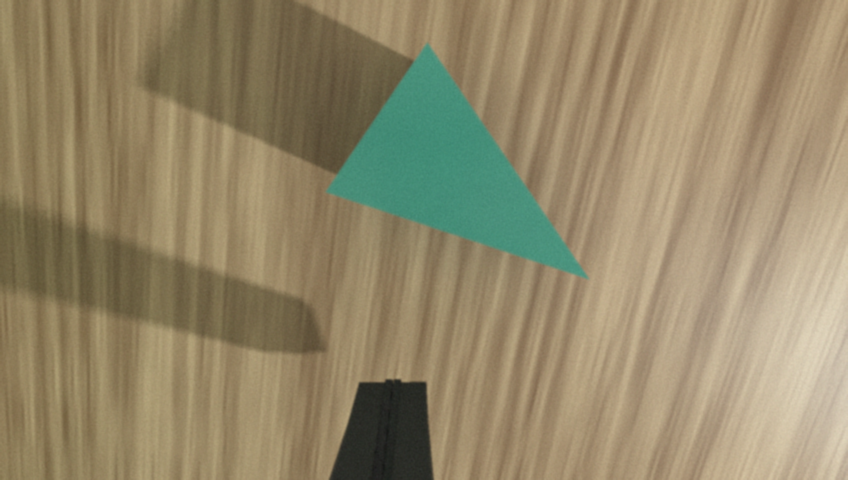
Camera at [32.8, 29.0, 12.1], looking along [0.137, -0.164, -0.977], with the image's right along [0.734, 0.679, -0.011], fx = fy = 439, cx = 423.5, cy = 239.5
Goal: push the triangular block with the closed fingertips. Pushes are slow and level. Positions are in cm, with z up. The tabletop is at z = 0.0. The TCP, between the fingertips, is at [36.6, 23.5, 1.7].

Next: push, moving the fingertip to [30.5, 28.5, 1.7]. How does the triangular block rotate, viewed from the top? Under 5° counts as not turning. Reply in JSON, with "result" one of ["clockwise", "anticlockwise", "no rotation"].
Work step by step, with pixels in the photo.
The push goes from [394, 399] to [340, 90].
In the photo, it goes mostly up.
The center of mass is at [446, 171].
The push's line passes left of the center of mass.
Pushing up, left of the center of mass, turns it clockwise.
Answer: {"result": "clockwise"}

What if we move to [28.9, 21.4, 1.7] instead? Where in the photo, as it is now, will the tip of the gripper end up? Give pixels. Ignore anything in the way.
[104, 263]

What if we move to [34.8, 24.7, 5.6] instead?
[341, 424]

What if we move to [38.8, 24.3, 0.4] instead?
[469, 404]

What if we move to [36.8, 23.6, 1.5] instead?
[399, 398]
